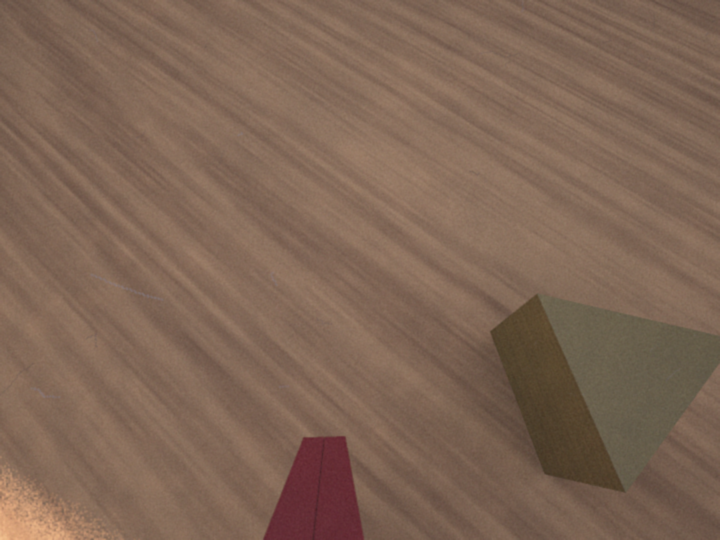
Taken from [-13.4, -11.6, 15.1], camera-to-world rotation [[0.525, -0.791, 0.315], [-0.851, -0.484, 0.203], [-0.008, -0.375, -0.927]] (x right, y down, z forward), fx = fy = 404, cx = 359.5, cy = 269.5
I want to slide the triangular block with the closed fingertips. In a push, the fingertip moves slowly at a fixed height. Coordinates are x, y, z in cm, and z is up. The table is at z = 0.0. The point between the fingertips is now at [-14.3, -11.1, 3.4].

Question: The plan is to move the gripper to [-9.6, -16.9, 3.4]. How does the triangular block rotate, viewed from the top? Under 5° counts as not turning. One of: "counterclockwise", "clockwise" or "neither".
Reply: counterclockwise

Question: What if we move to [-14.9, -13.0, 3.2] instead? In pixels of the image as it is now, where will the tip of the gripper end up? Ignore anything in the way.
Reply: [376, 518]

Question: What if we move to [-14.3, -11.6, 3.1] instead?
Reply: [343, 463]

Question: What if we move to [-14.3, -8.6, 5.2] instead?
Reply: [231, 395]
